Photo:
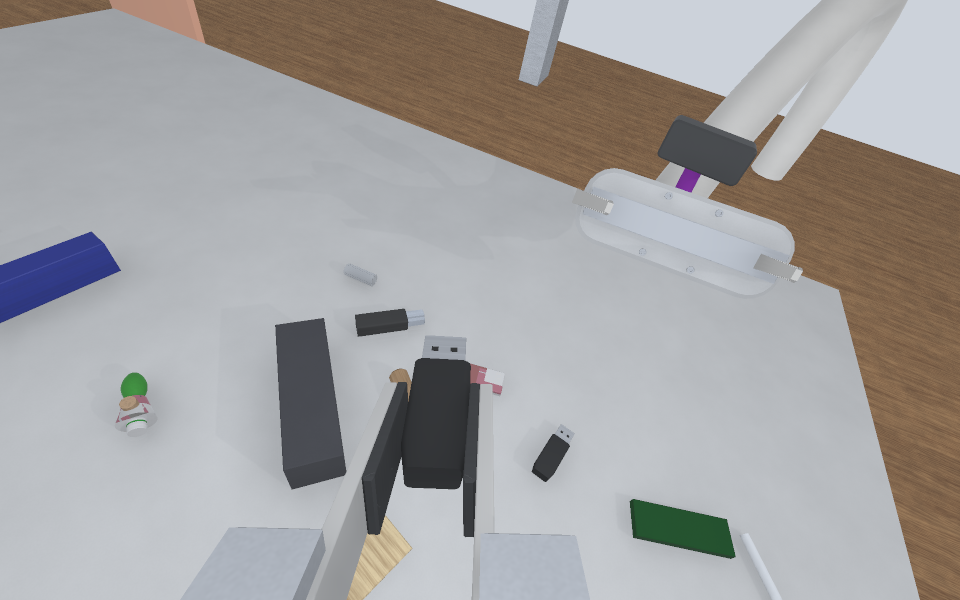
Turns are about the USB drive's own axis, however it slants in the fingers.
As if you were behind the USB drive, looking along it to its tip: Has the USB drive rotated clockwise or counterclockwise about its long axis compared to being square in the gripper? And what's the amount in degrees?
clockwise, 4.1 deg
